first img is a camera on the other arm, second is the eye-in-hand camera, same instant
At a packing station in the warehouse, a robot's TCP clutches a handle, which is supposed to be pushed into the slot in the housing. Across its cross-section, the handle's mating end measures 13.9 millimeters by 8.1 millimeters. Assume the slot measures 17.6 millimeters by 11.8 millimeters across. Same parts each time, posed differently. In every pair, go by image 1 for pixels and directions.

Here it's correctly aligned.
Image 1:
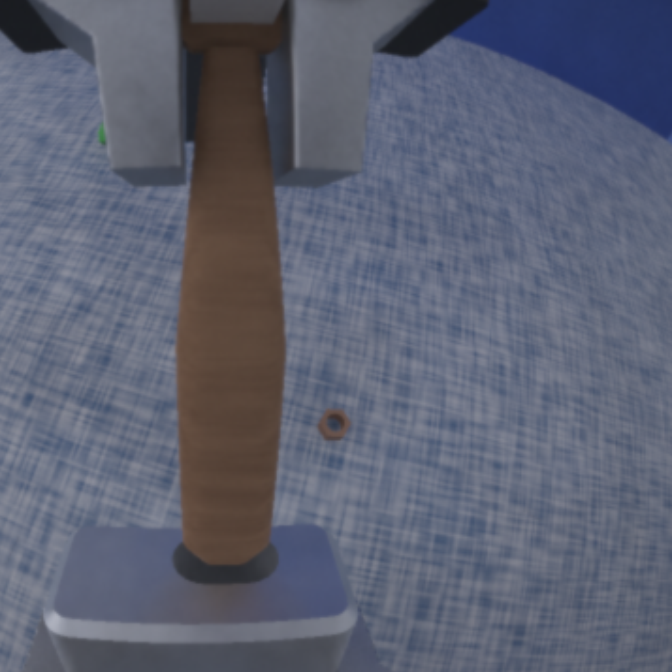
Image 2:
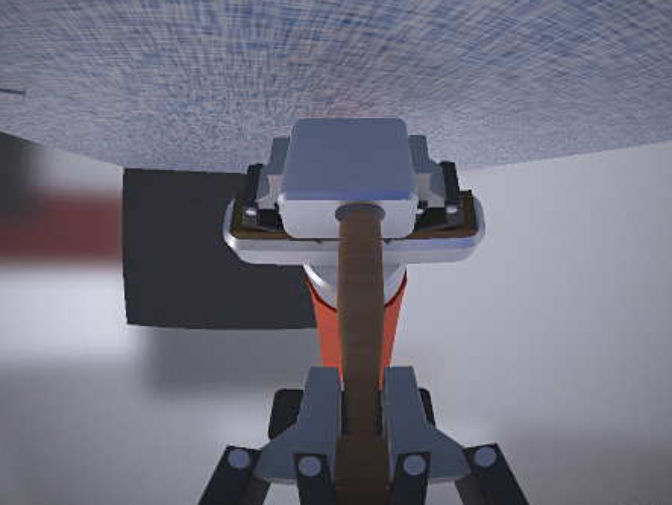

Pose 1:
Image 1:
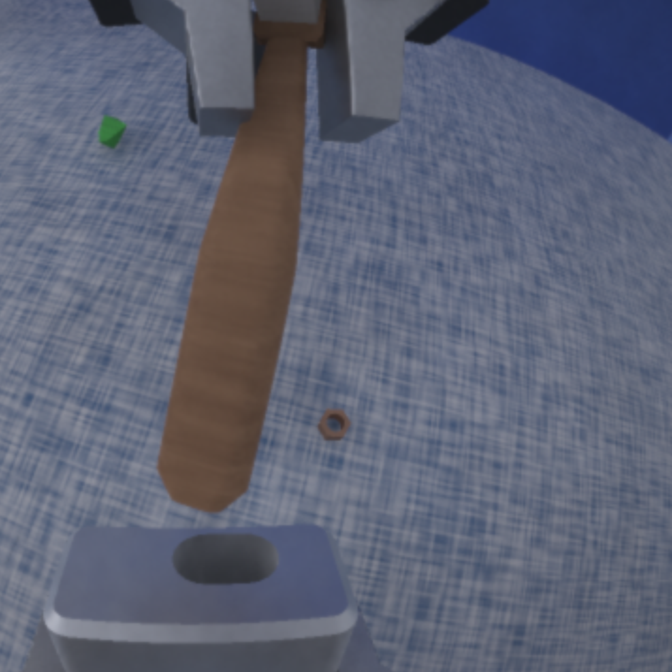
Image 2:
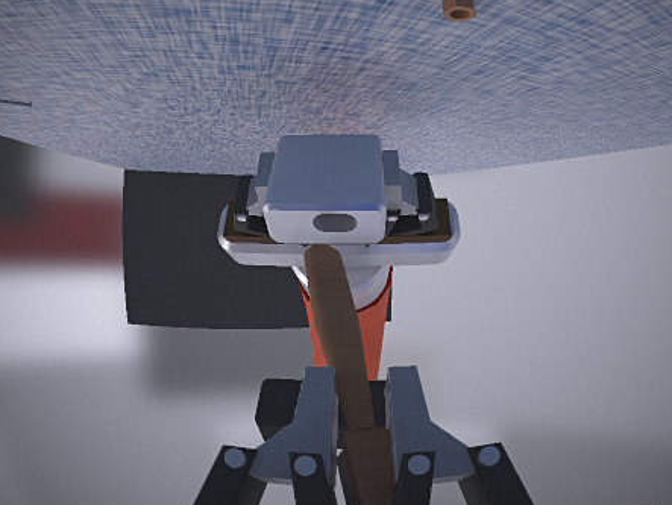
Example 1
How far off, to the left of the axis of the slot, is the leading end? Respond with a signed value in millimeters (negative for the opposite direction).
4.6
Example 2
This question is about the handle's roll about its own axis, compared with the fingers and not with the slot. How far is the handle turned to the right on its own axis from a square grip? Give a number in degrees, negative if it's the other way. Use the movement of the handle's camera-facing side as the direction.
-18
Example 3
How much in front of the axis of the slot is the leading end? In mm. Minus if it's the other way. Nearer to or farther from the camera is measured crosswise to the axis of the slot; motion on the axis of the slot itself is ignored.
0.3
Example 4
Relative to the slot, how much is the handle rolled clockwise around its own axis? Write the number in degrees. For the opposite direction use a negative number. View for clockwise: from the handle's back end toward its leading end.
20
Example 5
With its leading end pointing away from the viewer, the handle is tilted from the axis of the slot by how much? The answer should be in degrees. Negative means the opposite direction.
-16
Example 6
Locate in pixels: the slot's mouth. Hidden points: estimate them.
(225, 557)
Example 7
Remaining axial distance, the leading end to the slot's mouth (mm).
12.4 mm

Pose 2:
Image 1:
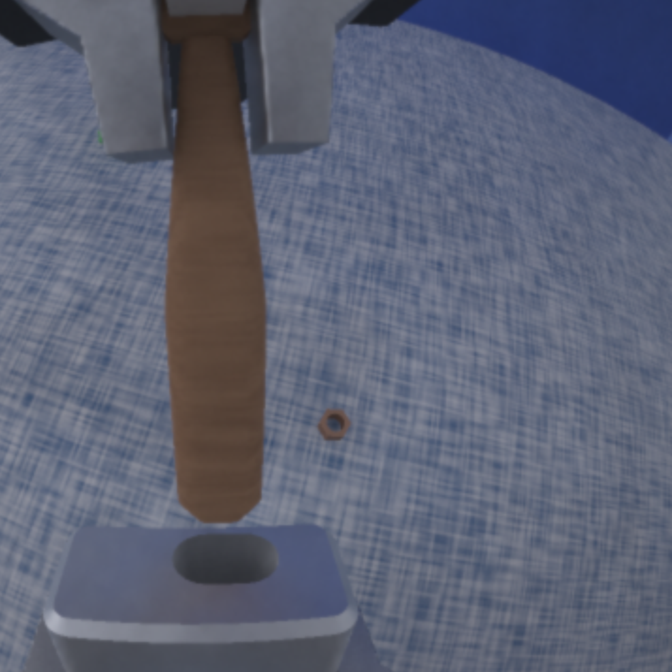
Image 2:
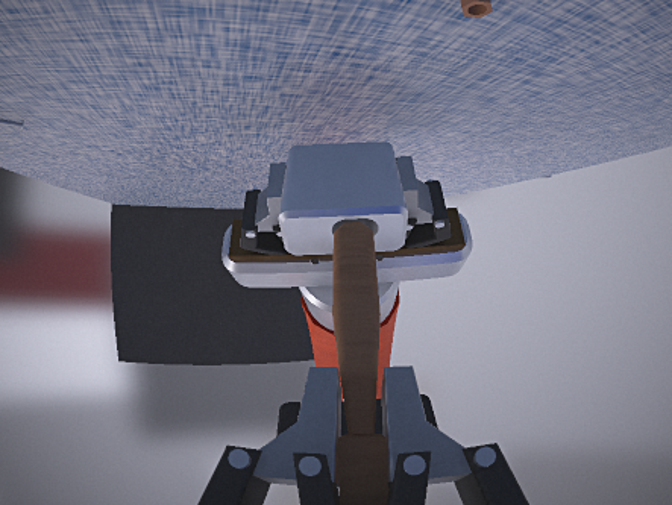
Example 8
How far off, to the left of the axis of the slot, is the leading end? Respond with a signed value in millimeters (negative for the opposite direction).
1.1
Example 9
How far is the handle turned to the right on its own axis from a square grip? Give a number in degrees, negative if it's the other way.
0
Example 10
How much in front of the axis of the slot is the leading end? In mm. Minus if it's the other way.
-6.3
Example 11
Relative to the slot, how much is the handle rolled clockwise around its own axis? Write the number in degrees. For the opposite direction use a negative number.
0
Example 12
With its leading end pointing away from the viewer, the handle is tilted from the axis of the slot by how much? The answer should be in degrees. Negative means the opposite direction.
0
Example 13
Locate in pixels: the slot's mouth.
(225, 557)
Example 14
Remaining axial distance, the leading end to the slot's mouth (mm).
4.3 mm
